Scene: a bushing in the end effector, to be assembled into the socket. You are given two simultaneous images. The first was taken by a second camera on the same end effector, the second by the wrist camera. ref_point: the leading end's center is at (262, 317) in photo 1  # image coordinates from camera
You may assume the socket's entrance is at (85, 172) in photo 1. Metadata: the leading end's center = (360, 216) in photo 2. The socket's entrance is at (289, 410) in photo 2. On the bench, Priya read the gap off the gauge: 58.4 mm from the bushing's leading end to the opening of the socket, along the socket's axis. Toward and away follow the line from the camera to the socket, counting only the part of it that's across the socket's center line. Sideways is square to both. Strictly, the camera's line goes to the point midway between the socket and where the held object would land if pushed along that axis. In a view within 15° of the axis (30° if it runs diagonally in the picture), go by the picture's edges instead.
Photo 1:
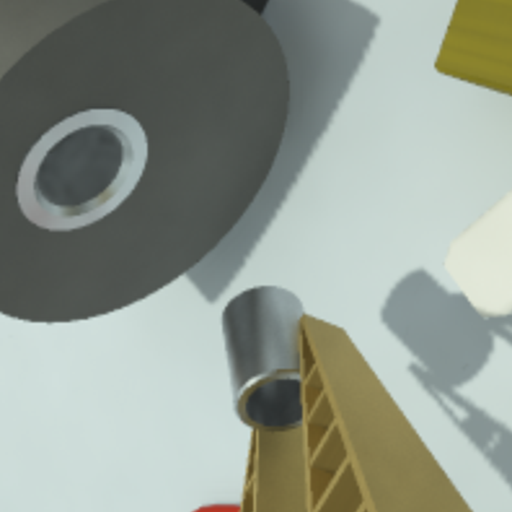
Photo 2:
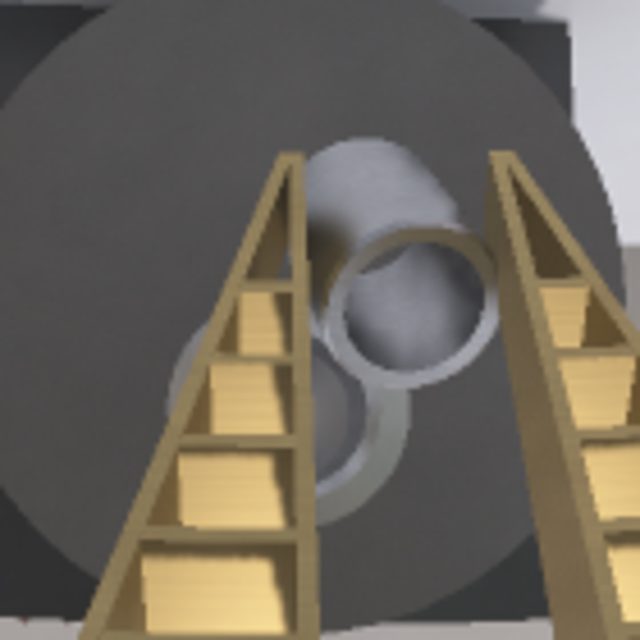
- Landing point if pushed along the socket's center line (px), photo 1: (143, 188)
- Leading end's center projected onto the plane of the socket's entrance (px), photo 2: (316, 271)
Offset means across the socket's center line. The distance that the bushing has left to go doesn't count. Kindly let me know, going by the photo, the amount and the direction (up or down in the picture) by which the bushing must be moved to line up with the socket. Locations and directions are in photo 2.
Down, 23.3 mm
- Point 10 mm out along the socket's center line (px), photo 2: (294, 408)
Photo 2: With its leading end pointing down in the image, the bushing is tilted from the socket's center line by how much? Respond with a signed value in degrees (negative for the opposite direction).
-31
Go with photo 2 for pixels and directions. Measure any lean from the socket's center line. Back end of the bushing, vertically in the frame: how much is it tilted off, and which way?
31°, down
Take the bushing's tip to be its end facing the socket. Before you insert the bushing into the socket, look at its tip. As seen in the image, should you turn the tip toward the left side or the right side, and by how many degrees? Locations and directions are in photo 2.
The right side, 6 degrees
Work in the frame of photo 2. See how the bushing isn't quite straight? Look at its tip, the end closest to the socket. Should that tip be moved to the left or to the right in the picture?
Right
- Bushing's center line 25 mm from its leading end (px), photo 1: (278, 392)
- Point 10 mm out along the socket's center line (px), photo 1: (103, 192)
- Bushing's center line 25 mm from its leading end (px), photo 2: (407, 296)
